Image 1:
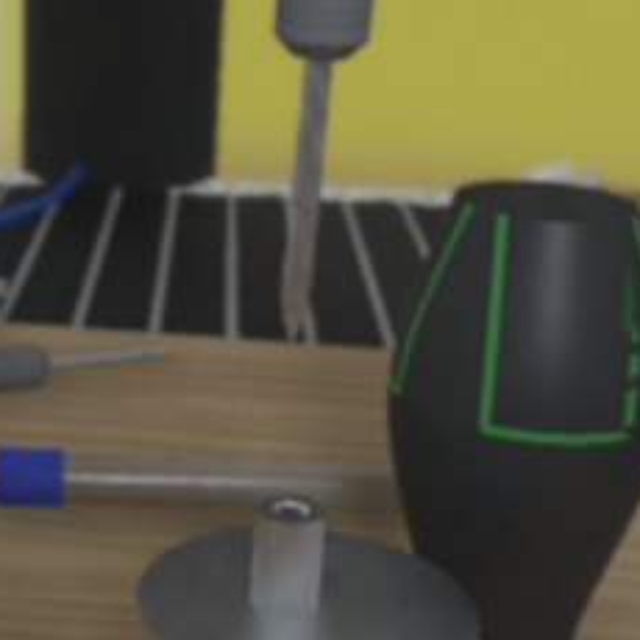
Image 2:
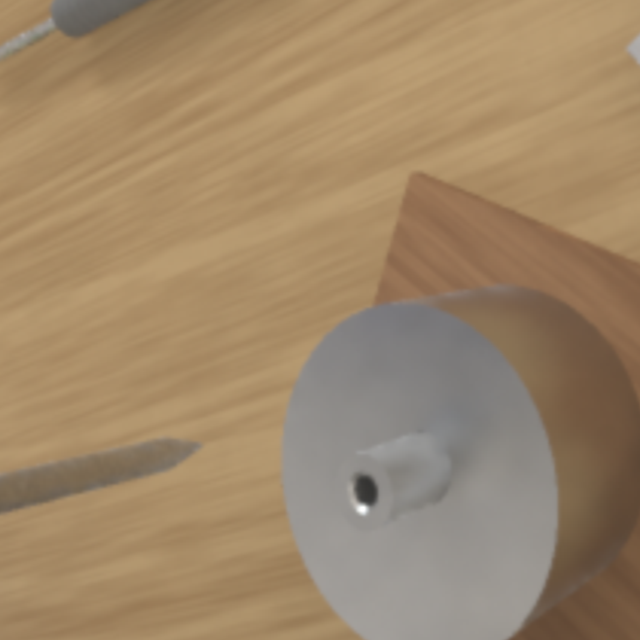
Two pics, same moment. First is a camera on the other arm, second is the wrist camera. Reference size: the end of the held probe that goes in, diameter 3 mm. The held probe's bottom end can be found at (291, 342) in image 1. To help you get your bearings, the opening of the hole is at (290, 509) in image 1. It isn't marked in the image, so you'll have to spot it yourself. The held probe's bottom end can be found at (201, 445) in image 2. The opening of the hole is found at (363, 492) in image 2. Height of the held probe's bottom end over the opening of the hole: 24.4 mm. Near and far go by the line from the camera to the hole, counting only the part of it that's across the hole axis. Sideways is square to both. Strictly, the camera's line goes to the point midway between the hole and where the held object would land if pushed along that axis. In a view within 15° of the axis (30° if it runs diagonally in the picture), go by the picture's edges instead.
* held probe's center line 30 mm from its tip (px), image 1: (317, 73)
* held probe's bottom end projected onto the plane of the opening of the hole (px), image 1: (276, 543)
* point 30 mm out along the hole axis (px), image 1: (308, 270)

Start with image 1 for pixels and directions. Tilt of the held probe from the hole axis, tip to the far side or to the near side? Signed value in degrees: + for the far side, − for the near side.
2

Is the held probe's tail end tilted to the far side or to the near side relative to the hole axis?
near side

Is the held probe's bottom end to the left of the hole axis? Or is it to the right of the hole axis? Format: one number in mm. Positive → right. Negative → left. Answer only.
-1.4

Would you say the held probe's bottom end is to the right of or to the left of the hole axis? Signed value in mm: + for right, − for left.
-1.4
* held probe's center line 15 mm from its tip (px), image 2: (71, 476)
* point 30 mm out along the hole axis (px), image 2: (165, 572)

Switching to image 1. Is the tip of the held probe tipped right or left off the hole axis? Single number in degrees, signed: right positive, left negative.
-1
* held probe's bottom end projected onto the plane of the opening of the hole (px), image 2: (353, 402)

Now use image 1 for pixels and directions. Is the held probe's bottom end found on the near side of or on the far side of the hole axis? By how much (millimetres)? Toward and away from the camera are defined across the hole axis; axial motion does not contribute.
near side, 9.6 mm

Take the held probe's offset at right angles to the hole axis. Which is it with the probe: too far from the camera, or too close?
Too close to the camera, 9.6 mm.
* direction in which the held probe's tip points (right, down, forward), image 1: [-0.05, 0.95, 0.31]
